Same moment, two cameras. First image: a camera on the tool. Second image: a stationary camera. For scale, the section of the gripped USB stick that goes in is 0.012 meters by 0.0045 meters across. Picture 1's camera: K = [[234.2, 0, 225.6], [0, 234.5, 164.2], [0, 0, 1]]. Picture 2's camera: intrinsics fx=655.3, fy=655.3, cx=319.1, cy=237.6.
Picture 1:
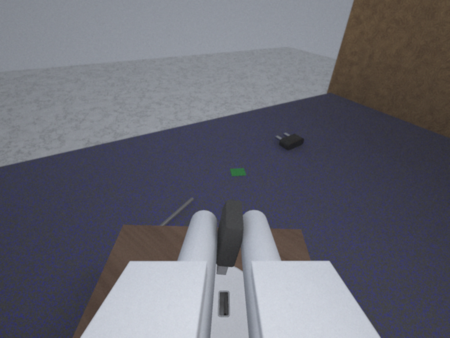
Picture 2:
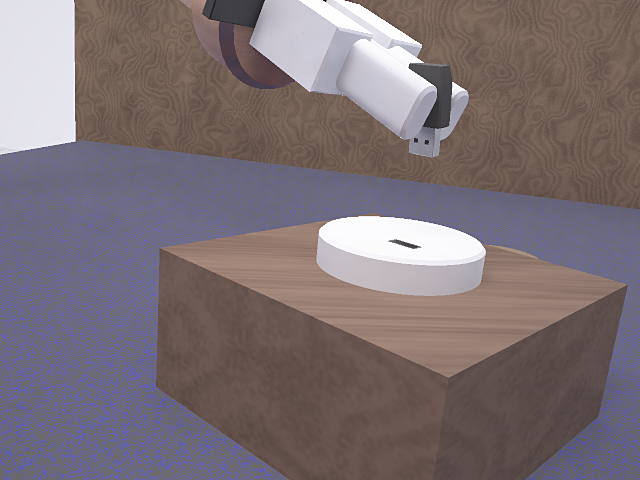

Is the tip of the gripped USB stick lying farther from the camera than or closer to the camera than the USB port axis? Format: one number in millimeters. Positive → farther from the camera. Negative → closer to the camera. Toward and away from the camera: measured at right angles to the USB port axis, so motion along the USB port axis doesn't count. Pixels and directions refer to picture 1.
2.0

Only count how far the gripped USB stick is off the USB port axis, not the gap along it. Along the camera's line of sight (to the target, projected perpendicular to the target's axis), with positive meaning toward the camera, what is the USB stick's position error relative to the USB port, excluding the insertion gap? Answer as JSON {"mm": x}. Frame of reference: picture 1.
{"mm": -2.0}

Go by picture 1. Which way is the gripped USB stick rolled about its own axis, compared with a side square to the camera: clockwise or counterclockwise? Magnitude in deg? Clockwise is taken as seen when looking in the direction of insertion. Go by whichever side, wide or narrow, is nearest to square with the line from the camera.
13 degrees counterclockwise

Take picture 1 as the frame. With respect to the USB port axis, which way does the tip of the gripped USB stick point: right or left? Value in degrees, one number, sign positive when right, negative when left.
-7

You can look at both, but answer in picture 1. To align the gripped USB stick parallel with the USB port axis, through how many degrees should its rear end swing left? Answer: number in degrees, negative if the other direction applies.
7

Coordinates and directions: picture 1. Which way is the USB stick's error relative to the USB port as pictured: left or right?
Left

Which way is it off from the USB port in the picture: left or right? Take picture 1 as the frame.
Left

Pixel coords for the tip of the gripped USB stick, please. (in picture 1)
[221, 263]

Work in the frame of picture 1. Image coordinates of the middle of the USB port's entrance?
[223, 303]

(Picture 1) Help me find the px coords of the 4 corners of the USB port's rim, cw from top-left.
[219, 291], [228, 292], [228, 315], [219, 315]

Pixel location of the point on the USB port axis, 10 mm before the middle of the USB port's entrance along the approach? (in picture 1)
[224, 295]

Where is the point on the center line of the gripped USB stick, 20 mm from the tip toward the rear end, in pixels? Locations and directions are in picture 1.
[228, 237]

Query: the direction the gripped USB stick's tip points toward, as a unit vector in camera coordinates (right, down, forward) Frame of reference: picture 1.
[-0.16, 0.80, 0.58]

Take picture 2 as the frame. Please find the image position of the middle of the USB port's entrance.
[404, 244]

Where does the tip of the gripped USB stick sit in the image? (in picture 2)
[423, 154]

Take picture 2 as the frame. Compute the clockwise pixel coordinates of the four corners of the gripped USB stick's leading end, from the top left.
[408, 152], [414, 151], [439, 155], [432, 157]

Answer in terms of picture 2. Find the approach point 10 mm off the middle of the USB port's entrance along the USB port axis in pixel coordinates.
[407, 220]

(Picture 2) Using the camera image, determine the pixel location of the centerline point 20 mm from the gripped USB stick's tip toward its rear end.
[426, 104]

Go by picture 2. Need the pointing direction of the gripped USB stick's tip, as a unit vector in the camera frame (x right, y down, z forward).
[-0.01, 0.94, 0.35]

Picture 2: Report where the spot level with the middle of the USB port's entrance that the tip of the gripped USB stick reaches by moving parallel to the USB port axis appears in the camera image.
[411, 244]

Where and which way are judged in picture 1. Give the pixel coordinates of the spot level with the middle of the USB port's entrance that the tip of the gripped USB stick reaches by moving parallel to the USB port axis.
[220, 299]
